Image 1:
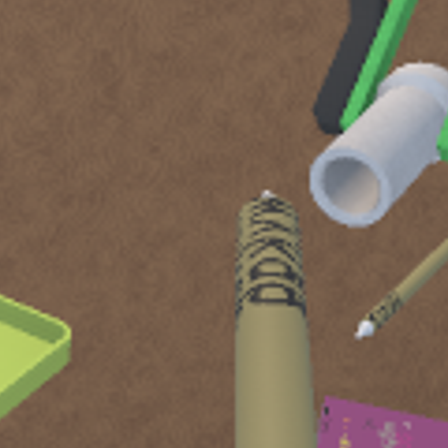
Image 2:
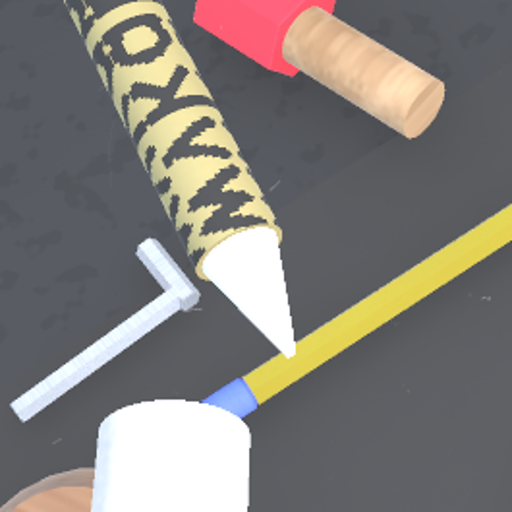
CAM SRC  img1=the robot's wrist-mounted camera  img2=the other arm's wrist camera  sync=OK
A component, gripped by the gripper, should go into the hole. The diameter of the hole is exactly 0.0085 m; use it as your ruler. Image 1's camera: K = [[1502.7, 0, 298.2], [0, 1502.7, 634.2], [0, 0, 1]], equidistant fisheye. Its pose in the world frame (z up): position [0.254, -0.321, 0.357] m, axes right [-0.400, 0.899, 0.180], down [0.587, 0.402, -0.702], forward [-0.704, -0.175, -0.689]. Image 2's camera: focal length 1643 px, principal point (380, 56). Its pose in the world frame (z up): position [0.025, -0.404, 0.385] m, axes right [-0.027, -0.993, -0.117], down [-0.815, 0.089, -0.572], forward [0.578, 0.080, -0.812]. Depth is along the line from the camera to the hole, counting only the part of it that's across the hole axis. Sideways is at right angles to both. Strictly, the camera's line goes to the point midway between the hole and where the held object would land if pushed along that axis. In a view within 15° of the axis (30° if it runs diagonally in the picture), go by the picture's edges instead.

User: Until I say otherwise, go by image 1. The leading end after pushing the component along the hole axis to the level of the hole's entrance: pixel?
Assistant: (288, 172)

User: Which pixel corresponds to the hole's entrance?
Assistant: (349, 187)

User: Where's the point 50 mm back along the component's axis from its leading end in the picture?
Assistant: (273, 375)

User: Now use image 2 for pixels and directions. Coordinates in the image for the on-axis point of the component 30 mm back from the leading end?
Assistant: (150, 77)

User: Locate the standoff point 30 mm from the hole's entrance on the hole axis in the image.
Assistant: (194, 129)

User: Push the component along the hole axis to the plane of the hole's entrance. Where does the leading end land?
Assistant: (290, 433)

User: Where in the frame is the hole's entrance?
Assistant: (174, 435)

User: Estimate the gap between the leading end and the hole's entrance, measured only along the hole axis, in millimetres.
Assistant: 7.0 mm

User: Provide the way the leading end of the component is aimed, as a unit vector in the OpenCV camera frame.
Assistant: [0.45, 0.75, -0.48]

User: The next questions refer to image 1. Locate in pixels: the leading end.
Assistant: (266, 193)

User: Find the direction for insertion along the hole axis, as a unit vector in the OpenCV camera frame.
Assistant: [0.41, -0.63, 0.66]

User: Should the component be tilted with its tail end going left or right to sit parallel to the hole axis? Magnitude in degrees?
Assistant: Left, 17 deg

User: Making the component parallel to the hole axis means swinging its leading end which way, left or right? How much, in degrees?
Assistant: Right, 17 deg

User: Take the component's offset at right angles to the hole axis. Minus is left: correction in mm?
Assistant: 7.4 mm

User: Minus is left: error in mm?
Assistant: -7.4 mm

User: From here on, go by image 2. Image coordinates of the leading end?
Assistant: (291, 354)

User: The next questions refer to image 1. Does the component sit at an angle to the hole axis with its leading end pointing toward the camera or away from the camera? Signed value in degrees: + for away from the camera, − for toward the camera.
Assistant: +20

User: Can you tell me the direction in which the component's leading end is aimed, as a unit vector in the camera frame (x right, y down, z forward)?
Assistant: [-0.03, -0.64, 0.77]
